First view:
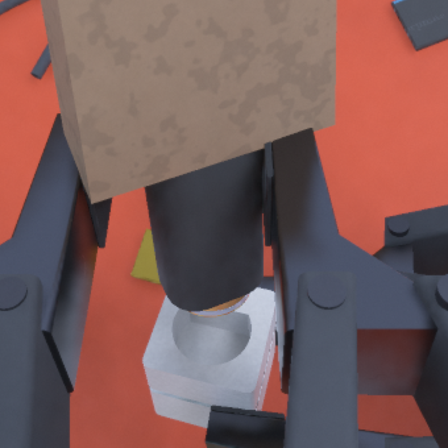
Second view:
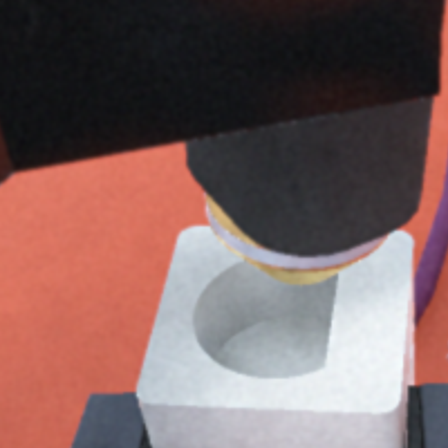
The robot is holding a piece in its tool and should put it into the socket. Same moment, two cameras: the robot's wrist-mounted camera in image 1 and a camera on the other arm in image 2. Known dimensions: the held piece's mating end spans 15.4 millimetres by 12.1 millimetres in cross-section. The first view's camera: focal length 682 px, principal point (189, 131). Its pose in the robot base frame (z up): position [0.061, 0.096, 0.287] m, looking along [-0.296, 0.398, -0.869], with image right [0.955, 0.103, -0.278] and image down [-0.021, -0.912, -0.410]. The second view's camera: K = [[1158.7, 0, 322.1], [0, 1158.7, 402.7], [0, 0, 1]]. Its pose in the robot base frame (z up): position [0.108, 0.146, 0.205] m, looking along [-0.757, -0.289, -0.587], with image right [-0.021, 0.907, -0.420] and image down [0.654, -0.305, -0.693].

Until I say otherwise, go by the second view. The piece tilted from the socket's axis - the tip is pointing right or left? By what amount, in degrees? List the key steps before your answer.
Tip at (299, 257)
10 mm back along its center line: (302, 161)
If it were straight, that would be at (289, 162)
The difference has a component of 13.6 px right
At about 12.71 px/mm, that's 13.6 / 12.71 = 1.1 mm
Its rear end leans asin(1.1 / 10) = 6° that way, so its tip points left
Answer: Left, 6°
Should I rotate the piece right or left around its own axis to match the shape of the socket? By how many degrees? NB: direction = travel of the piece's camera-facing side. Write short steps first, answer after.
Across its tip, its midline runs from (272, 268) to (326, 246)
Matched to the socket, that would run from (268, 254) to (331, 260)
So it's rolled about 39° right
Answer: Left, 39°
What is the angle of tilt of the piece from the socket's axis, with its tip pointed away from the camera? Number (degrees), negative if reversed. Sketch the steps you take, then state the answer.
If it were straight, the piece would be seen about 48° from end-on
It's seen about 49° from end-on
Its rear end leans 49 - 48 = 1° farther from the camera, so its tip points closer to the camera
Answer: -1
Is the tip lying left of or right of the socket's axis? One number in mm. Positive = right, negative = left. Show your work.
Tip at (299, 257), socket at (281, 312)
Gap along the axis ≈ 6.7 mm
Pushed straight in, it lands at (306, 312)
Its miss has a component of 24.7 px right
Scale that way ≈ 11.15 px/mm
Offset = 24.7 / 11.15 = 2.2 mm
Answer: 2.2
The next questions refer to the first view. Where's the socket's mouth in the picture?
(211, 327)
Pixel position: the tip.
(212, 300)
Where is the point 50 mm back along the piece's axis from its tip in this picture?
(195, 93)
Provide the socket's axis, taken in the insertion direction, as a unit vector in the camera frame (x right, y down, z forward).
[0.07, 0.70, 0.71]
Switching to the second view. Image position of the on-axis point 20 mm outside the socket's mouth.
(256, 128)
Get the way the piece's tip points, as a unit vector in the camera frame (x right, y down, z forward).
[-0.04, 0.66, 0.75]
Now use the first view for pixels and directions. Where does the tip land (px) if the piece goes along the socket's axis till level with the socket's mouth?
(214, 317)
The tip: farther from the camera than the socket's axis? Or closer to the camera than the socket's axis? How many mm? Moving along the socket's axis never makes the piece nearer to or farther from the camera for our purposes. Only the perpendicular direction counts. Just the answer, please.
Farther, 2.1 mm
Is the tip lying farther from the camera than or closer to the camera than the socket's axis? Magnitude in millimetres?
Farther, 2.1 mm
